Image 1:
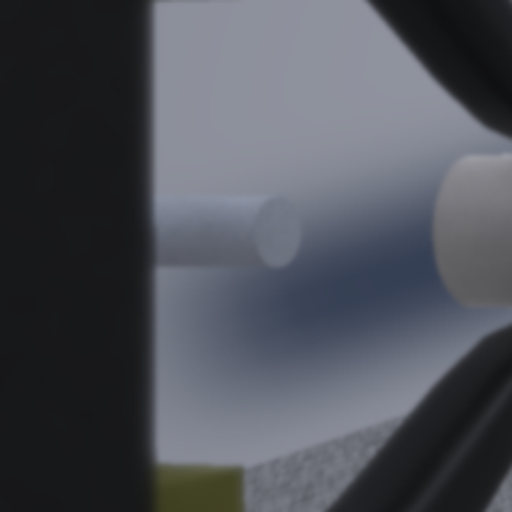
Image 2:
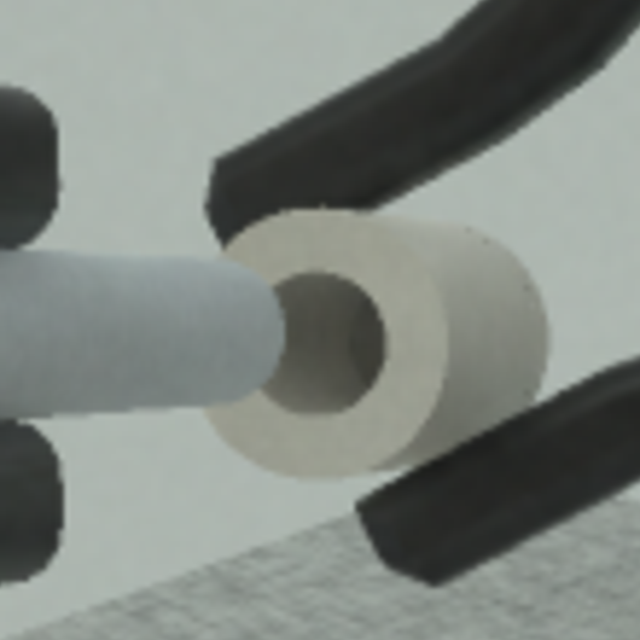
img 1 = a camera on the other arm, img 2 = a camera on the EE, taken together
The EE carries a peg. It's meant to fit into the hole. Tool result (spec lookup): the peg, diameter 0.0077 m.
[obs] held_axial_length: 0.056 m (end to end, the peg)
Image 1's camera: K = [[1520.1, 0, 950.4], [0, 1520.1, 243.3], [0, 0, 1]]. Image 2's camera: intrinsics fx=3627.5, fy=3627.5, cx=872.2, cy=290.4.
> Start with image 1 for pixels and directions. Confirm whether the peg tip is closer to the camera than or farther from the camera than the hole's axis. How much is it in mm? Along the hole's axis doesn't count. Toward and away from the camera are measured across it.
1.7 mm closer

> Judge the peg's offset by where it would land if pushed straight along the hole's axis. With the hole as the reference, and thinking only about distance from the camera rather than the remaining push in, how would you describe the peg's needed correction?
Further from the camera

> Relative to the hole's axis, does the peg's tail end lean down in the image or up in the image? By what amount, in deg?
0°
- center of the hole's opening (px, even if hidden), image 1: [474, 231]
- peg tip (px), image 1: [277, 231]
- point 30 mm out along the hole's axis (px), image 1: [226, 231]
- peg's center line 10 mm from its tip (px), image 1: [197, 231]
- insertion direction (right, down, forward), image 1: [0.98, 0.00, -0.22]
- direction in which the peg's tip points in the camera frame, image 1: [0.98, 0.00, -0.22]
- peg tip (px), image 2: [213, 331]
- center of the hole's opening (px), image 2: [316, 344]
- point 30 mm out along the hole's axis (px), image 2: [136, 348]
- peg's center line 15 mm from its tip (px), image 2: [111, 333]
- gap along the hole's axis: 22.4 mm
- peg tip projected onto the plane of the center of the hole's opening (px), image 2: [340, 330]
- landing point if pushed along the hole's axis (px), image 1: [466, 231]
